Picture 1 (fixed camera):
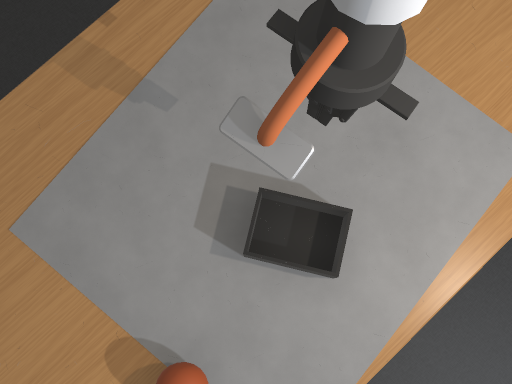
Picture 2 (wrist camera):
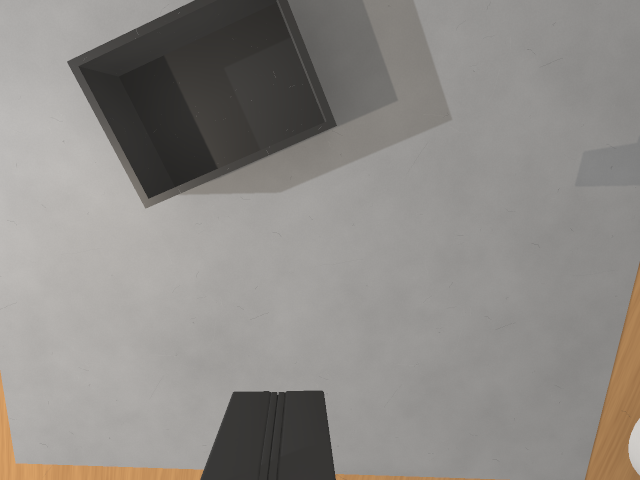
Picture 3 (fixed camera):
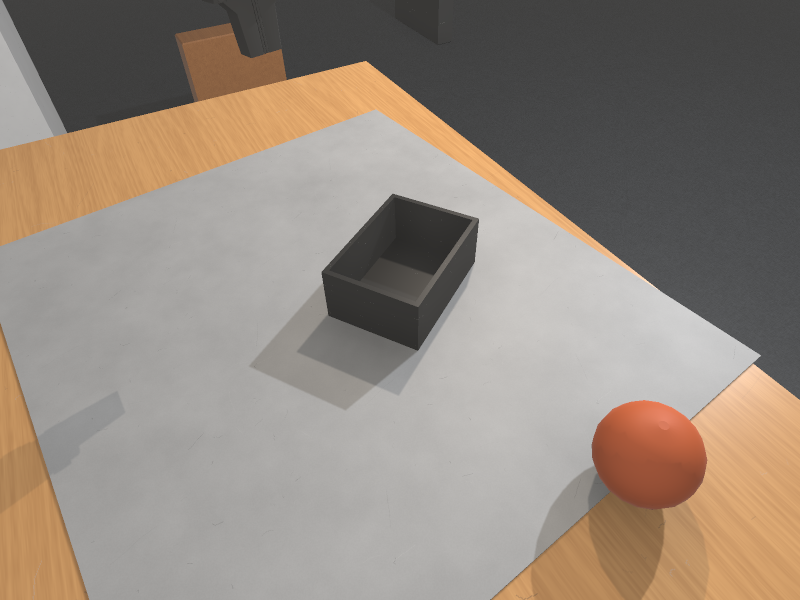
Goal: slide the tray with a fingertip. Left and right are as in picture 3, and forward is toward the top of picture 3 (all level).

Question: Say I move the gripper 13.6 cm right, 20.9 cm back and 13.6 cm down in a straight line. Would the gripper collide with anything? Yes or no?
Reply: No
